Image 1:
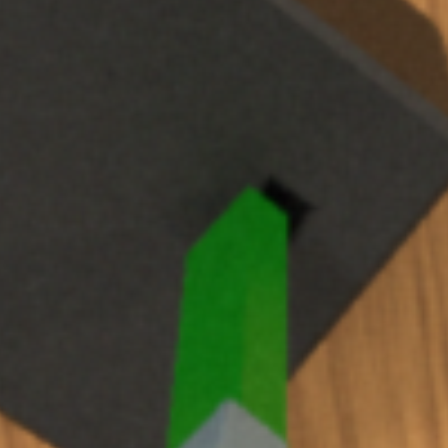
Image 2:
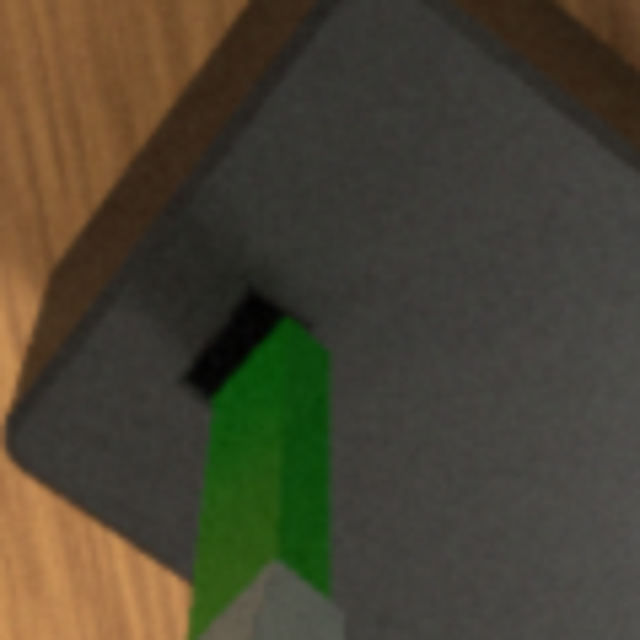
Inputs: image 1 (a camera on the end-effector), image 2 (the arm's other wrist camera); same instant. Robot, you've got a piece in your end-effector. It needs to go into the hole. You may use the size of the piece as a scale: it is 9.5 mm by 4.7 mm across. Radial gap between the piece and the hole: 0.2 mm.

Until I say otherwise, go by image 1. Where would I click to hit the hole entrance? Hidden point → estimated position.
(261, 233)

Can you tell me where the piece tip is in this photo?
(236, 233)

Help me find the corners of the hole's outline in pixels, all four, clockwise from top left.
(271, 180), (312, 211), (252, 285), (211, 256)

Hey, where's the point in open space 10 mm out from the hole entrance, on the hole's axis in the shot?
(261, 270)

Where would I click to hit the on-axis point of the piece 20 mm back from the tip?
(232, 310)

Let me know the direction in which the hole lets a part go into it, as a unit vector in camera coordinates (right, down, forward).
[-0.02, -0.49, 0.87]

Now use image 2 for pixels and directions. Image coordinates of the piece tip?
(272, 373)

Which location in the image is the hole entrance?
(242, 355)

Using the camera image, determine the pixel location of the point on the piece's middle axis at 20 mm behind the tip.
(266, 466)

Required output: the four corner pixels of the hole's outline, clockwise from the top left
(252, 291), (303, 328), (232, 418), (182, 382)

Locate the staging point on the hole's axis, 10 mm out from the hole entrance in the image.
(238, 399)

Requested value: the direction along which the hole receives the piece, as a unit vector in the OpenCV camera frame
[-0.02, -0.49, 0.87]

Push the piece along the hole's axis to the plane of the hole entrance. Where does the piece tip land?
(272, 364)

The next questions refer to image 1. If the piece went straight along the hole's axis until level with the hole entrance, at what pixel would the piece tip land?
(236, 226)

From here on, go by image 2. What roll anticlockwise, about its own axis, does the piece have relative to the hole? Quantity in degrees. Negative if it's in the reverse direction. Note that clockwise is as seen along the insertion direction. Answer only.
-4

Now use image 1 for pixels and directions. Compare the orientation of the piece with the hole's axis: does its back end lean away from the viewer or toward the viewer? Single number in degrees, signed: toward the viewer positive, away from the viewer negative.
0
